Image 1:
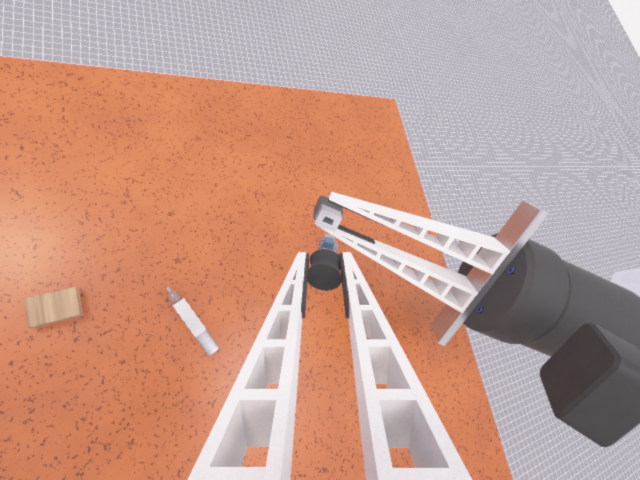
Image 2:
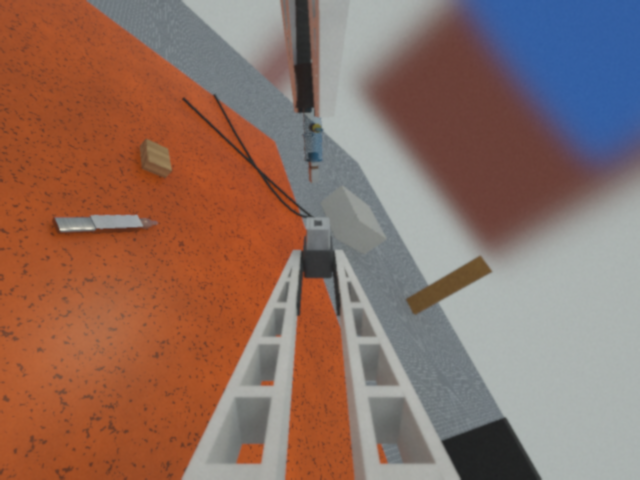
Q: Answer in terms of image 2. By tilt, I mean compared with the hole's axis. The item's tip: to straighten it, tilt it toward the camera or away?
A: Away, by 4°.

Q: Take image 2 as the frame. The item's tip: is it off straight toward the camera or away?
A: Toward, by 4°.

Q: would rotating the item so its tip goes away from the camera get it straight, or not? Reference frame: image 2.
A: yes

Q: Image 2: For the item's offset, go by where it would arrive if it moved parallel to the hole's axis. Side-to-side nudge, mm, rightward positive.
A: 2 mm

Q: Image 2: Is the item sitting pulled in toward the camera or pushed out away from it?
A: Pulled in toward the camera, 1 mm.

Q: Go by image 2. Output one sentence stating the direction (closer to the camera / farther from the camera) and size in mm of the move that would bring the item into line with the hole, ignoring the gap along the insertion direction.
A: Move it 1 mm farther from the camera.
